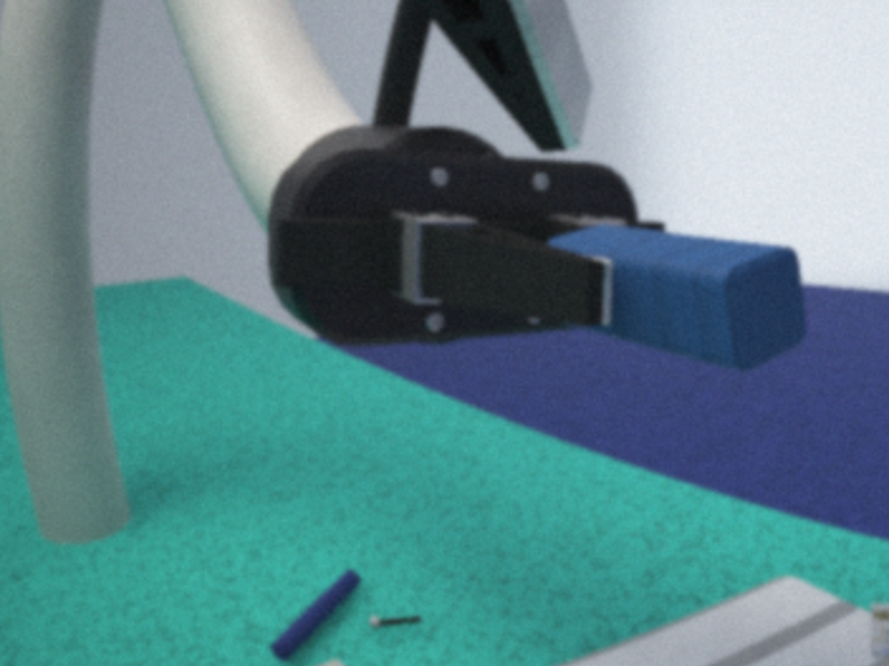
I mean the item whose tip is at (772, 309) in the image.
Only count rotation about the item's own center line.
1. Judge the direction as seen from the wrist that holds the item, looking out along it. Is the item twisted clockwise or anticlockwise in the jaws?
Clockwise
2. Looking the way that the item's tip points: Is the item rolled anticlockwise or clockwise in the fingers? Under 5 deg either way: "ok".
Clockwise
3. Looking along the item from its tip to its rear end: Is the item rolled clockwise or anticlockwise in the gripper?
Anticlockwise
